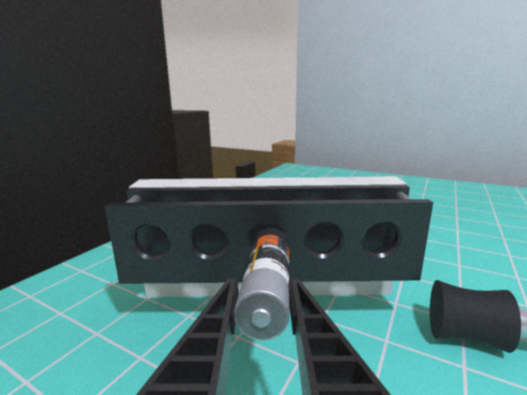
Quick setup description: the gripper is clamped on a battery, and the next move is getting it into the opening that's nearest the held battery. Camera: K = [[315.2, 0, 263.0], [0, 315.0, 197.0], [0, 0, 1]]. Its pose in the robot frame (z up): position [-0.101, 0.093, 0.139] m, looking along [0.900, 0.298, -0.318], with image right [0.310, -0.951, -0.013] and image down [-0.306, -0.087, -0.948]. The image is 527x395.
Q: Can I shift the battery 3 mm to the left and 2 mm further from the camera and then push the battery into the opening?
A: No. Tilt the battery's back end 4 deg to the right and 6 deg further from the camera, pivoting on its tip. Then make that move, and guide it straight in.
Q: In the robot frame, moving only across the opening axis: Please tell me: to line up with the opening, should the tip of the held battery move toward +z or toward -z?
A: -z
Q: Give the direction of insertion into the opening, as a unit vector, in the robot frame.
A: [0.95, 0.31, 0.00]
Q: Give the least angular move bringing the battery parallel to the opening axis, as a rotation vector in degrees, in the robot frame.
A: [2, -5, 4]
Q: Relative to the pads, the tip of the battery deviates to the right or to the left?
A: Right
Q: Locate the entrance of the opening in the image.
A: (266, 240)
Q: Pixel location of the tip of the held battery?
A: (271, 244)
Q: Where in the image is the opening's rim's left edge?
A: (248, 241)
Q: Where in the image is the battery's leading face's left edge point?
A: (254, 244)
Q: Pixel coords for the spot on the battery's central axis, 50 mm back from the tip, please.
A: (264, 293)
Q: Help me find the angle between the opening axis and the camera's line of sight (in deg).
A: 26 deg
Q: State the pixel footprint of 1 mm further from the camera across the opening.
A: 1.6
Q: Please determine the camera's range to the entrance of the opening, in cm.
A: 17.6 cm
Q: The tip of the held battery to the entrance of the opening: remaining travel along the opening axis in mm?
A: 8 mm
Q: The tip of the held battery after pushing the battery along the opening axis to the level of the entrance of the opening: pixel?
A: (271, 237)
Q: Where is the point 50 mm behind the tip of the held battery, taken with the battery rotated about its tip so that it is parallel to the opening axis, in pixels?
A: (274, 305)
